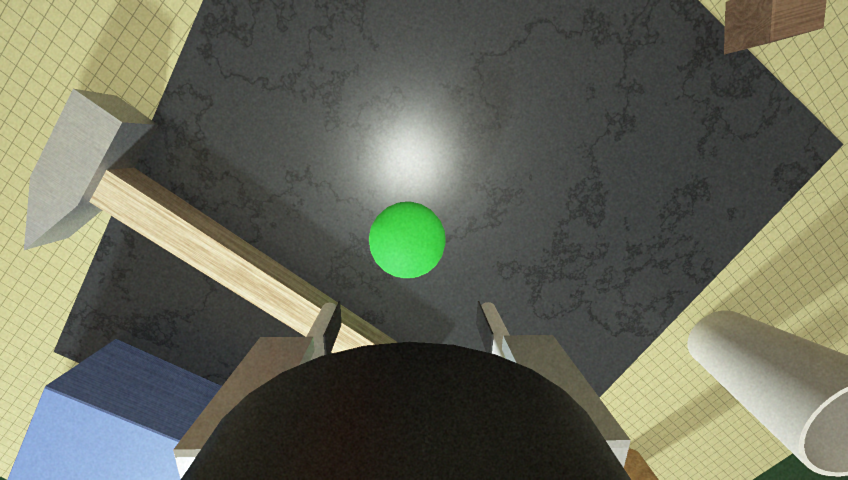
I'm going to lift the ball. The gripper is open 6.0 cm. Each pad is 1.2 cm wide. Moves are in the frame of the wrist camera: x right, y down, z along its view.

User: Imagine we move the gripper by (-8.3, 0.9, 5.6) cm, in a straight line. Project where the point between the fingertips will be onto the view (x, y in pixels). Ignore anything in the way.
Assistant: (277, 307)

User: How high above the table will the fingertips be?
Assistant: 3.4 cm

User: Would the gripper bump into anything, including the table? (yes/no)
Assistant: no
